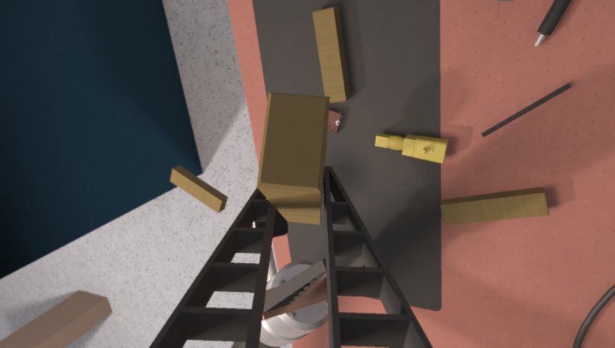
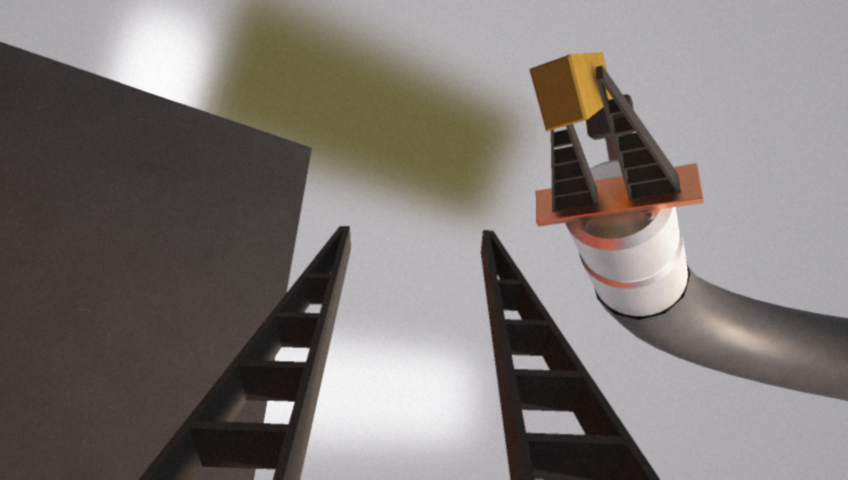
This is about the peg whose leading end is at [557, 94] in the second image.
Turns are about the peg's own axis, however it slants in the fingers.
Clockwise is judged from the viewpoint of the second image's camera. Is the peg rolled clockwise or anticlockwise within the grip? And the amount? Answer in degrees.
Anticlockwise, 4.1°
